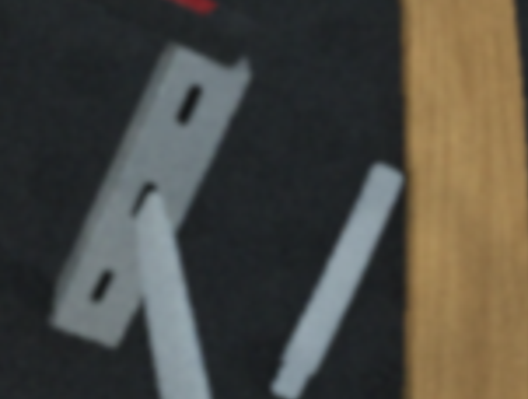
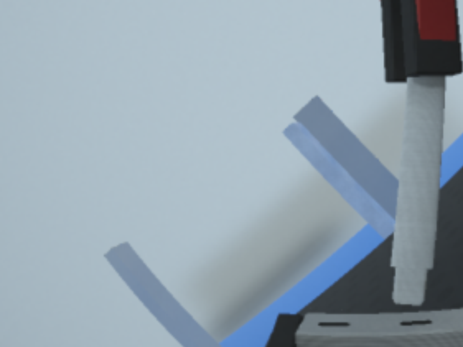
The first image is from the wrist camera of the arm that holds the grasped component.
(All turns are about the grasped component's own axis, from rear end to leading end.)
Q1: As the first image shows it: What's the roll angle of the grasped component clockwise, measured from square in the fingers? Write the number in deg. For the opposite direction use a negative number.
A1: 25
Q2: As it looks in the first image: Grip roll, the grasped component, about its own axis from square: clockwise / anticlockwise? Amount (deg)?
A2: clockwise, 25°
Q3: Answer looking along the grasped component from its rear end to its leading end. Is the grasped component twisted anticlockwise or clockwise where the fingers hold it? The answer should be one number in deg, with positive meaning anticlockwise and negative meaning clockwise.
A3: -25
